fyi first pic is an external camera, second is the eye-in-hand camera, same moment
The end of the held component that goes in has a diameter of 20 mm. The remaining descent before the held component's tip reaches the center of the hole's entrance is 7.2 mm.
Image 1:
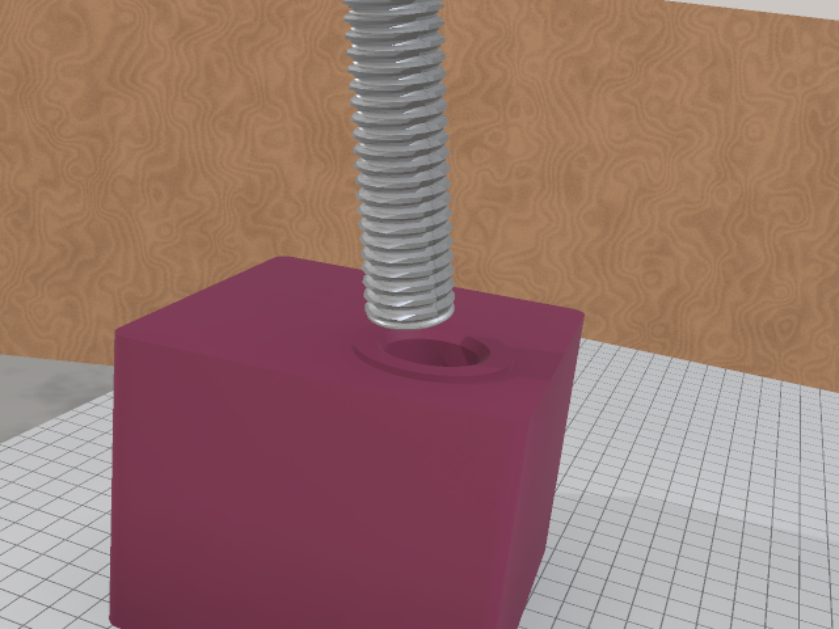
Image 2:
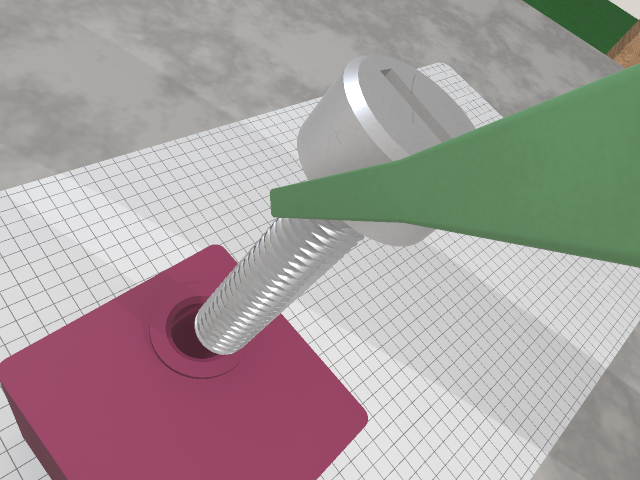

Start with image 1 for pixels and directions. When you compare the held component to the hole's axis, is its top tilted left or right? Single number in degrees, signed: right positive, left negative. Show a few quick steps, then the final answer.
Lower end at (410, 312)
50 mm back along its center line: (397, 81)
If it were straight, that would be at (436, 79)
The difference has a component of 37.5 px left
At about 4.99 px/mm, that's 37.5 / 4.99 = 7.5 mm
Its top leans asin(7.5 / 50) = 9° that way, so its lower end points right
So: -9
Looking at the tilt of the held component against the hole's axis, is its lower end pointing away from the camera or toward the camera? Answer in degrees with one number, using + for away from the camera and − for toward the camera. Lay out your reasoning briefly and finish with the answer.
If it were straight, the held component would be seen about 73° from end-on
It's seen about 66° from end-on
Its top leans 73 - 66 = 7° toward the camera, so its lower end points away from the camera
So: 7
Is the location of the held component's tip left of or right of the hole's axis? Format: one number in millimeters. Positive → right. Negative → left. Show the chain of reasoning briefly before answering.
Lower end at (410, 312), hole at (433, 346)
Gap along the axis ≈ 7.2 mm
Pushed straight in, it lands at (406, 343)
Its miss has a component of 26.7 px left
Scale that way ≈ 4.53 px/mm
Offset = 26.7 / 4.53 = 5.9 mm
So: -5.9
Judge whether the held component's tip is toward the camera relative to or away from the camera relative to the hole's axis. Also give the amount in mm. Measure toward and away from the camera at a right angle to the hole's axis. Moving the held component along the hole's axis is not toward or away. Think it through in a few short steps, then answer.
Image 1: lower end at (410, 312), hole at (433, 346)
Image 2: lower end at (220, 328), hole at (202, 327)
Let g be the gap along the axis, d the offset away from image 1's camera, and s the offset to the right in image 1
s ≈ -5.9 mm
In image 1 it looks 6.7 mm out along the axis: 0.95 g + 0.32 d = 6.7
In image 2 it looks 1.9 mm out along the axis: 0.44 g - 0.86 d + 0.26 s = 1.9
Solving: g = 7.2 mm, d = -0.3 mm
So: Toward, 0.3 mm
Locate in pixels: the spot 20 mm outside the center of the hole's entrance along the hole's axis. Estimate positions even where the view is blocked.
(444, 258)
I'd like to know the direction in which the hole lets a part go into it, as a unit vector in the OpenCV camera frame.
[-0.11, 0.95, 0.29]
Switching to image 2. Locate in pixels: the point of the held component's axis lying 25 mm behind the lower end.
(252, 295)
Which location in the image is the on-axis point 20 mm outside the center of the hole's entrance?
(213, 302)
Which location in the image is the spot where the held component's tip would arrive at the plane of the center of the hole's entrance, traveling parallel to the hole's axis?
(216, 337)
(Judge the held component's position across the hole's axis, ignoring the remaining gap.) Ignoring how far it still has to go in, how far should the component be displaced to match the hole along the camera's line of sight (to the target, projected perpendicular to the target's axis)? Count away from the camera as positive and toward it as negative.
+1.2 mm
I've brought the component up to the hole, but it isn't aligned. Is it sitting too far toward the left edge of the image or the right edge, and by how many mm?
The right edge, 5.8 mm
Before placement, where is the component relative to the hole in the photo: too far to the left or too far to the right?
It's too far to the right.
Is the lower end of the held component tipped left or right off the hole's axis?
Left
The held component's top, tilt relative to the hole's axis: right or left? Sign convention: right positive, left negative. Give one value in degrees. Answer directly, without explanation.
10
